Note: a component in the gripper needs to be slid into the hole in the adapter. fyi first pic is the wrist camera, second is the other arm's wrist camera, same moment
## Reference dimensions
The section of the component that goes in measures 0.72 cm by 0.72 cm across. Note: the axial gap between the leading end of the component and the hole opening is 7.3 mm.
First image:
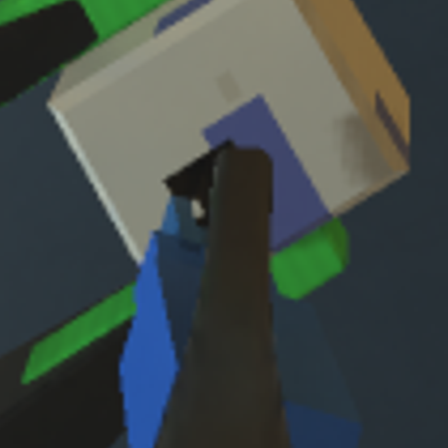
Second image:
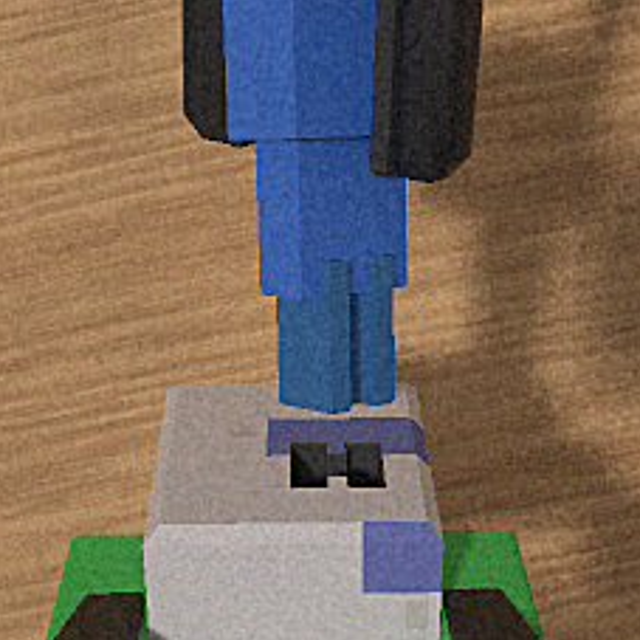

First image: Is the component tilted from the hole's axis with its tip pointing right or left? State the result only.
left

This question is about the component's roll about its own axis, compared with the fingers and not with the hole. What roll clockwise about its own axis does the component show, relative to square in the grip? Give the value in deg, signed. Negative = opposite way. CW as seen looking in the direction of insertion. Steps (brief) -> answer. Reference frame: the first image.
Across its tip, its midline runs from (158, 230) to (224, 251)
Square in the fingers, that would run from (156, 241) to (226, 240)
So it's rolled about 16° clockwise
Answer: 16

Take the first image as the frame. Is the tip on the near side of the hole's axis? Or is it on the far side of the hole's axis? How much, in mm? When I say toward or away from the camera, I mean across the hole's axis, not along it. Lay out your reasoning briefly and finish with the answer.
The first image: tip at (191, 241), hole at (217, 195)
The second image: tip at (336, 403), hole at (336, 464)
Let g be the gap along the axis, d the offset away from the first image's camera, and s the offset to the right in the first image
s ≈ -1.6 mm
In the first image it looks 4.5 mm out along the axis: 0.45 g + 0.9 d + 0.01 s = 4.5
In the second image it looks 5.3 mm out along the axis: 0.88 g - 0.33 d + 0.35 s = 5.3
Solving: g = 7.2 mm, d = 1.4 mm
Answer: far side, 1.4 mm

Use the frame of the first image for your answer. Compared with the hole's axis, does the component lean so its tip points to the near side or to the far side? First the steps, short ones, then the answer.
Tip at (191, 241)
10 mm back along its center line: (201, 279)
If it were straight, that would be at (178, 297)
The difference has a component of 22.0 px to the near side
At about 10.96 px/mm, that's 22.0 / 10.96 = 2.0 mm
Its tail end leans asin(2.0 / 10) = 12° that way, so its tip points to the far side
Answer: far side

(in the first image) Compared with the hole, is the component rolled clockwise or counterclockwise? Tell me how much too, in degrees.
counterclockwise, 39 deg

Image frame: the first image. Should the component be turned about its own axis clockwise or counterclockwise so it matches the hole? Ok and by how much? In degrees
clockwise, 39 deg

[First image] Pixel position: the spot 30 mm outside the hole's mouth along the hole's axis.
(179, 368)

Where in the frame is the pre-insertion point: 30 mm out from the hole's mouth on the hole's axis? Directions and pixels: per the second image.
(338, 141)

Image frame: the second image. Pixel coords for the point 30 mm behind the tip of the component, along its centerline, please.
(329, 47)

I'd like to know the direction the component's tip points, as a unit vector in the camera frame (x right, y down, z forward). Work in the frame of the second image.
[0.03, 0.97, 0.25]

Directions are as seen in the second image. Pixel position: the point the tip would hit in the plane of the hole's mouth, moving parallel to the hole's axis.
(336, 475)

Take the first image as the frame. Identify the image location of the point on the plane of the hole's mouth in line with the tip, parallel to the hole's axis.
(200, 204)
